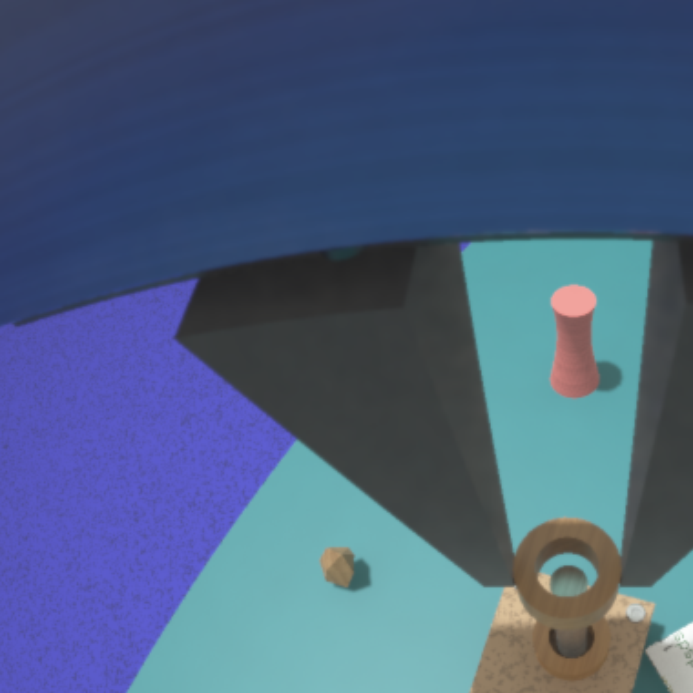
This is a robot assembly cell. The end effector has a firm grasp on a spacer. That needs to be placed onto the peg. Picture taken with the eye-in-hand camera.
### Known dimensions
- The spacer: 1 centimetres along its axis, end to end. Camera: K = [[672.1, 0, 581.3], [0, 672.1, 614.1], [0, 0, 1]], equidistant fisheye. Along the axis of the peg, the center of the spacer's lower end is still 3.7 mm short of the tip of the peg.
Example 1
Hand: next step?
It's lined up and straight, so guide it straight on.
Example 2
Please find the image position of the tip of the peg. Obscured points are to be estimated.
[568, 583]
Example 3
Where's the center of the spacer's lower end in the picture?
[567, 581]
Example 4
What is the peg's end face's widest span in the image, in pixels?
39
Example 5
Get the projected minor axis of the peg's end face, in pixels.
36
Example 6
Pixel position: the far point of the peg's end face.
[567, 565]
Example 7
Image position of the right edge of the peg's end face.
[588, 582]
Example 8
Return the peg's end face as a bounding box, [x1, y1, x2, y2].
[549, 565, 587, 601]
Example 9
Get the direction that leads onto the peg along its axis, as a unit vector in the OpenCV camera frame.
[0.00, 0.30, 0.95]
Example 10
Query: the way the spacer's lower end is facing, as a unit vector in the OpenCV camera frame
[0.00, 0.30, 0.95]
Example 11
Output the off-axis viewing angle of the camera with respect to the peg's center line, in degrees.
20
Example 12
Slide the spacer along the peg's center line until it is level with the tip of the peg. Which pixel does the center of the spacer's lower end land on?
[568, 586]
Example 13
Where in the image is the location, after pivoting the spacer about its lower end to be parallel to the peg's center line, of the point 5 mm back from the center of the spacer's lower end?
[567, 573]
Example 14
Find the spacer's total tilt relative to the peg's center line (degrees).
0
